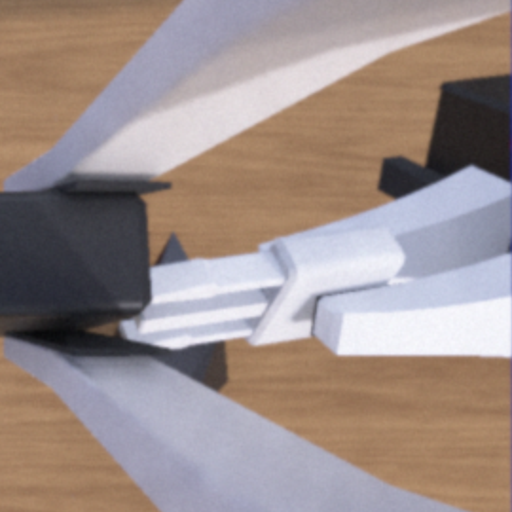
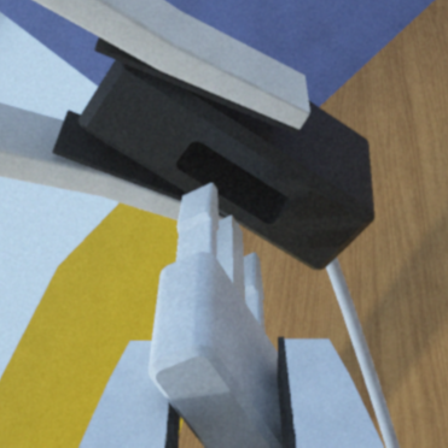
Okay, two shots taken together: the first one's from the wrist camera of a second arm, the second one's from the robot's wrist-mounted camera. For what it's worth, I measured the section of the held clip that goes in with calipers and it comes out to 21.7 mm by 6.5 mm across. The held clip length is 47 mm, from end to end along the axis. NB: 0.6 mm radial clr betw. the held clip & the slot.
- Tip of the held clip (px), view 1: (135, 313)
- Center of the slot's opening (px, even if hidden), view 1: (102, 280)
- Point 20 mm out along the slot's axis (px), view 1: (209, 278)
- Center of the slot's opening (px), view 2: (234, 183)
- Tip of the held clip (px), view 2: (221, 228)
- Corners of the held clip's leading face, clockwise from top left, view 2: (181, 196), (212, 182), (260, 259), (230, 272)
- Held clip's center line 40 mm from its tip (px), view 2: (221, 383)
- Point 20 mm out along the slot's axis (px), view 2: (220, 248)
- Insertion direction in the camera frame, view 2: [0.12, -0.52, 0.85]
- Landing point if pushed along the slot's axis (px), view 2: (226, 209)
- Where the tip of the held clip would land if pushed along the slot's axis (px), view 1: (101, 313)
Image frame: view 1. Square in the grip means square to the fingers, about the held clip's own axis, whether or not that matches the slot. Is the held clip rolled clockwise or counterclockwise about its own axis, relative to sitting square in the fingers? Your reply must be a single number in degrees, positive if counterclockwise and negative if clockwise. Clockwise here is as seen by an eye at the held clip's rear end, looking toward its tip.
27
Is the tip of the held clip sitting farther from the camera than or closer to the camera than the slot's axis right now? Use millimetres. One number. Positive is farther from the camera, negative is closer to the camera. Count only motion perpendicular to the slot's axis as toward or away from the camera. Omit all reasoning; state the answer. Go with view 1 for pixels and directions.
1.6
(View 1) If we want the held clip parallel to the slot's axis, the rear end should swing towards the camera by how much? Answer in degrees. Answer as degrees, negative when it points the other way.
5
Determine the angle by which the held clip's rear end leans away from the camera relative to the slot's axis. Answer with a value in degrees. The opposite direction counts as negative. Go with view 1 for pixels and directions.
5
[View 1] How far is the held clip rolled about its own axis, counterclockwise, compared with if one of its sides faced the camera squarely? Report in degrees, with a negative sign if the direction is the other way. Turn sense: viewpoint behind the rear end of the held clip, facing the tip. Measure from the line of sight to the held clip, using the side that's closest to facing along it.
-31
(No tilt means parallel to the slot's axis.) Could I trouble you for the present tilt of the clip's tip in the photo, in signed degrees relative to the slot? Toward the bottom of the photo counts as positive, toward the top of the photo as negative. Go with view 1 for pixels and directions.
+7°
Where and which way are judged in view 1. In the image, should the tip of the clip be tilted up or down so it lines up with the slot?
up
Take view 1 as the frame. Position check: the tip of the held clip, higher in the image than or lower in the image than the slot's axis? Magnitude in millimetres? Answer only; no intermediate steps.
Lower, 6.2 mm
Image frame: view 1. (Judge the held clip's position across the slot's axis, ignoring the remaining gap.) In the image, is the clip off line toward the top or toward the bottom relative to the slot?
Toward the bottom
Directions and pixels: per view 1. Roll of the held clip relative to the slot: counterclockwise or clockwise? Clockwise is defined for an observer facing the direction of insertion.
Clockwise
